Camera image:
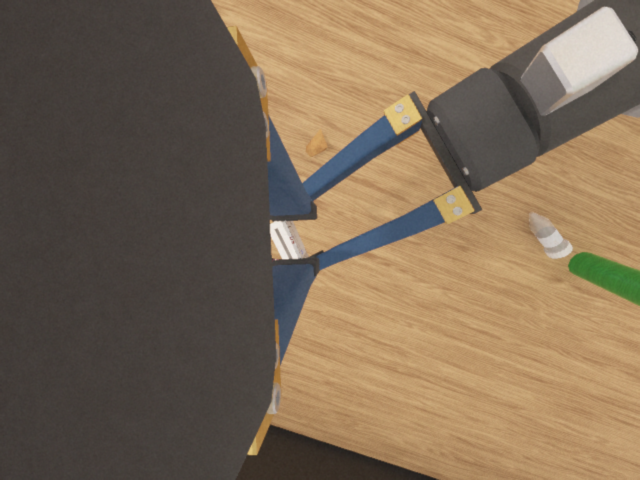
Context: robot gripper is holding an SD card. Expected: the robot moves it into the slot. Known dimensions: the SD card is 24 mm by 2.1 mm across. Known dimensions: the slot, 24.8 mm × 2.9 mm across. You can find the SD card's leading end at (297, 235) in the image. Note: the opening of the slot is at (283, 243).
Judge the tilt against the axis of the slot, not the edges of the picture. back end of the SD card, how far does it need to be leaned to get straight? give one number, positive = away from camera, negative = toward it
+10°

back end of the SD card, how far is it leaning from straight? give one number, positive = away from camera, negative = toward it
-10°

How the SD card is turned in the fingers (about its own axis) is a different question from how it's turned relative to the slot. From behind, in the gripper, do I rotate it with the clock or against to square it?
with

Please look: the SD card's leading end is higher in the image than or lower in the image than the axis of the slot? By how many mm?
higher, 3.5 mm

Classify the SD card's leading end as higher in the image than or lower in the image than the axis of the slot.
higher

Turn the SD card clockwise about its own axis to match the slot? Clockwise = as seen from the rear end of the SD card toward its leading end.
no

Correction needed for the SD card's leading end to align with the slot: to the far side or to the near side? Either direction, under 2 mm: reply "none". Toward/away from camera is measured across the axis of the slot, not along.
far side

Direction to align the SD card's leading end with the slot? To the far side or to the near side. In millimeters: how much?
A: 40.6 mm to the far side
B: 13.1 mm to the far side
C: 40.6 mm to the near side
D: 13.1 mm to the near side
B
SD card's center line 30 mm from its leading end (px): (292, 240)
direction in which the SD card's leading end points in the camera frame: [0.02, -0.10, 0.99]
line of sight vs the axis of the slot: 20°
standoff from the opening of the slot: 4.2 mm
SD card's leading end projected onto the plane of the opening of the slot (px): (299, 235)
